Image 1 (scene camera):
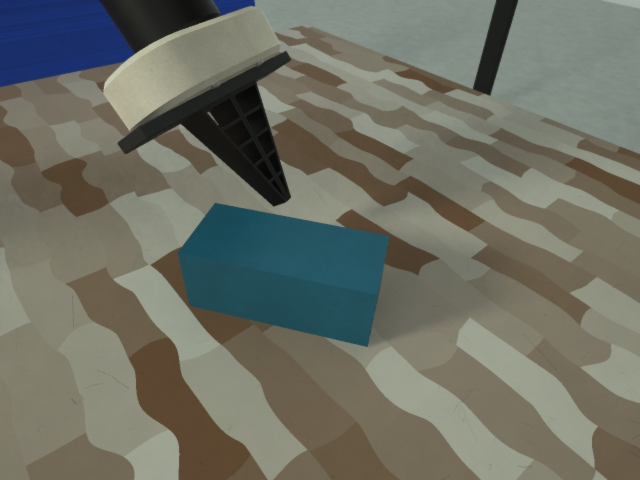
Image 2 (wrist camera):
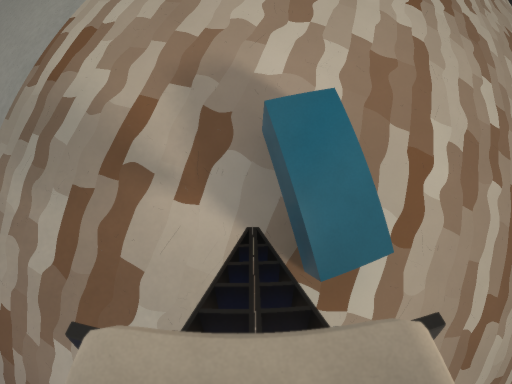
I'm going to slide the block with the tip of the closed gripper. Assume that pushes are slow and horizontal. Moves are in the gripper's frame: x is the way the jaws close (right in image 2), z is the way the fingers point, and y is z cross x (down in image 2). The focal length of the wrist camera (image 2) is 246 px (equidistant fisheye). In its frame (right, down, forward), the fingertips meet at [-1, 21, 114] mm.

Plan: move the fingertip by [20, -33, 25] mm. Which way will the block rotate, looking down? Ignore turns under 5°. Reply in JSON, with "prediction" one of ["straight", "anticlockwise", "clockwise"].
{"prediction": "clockwise"}
